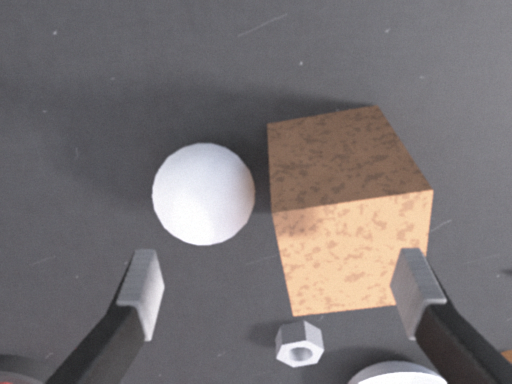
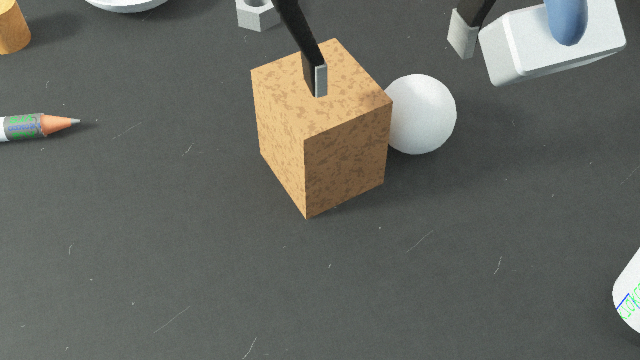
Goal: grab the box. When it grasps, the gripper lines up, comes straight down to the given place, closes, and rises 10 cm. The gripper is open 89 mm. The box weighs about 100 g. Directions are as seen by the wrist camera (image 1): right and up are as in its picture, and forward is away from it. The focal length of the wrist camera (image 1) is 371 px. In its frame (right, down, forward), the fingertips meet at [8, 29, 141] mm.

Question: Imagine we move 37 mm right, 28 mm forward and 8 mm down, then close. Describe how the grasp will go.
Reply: The fingers miss it, and close on air.
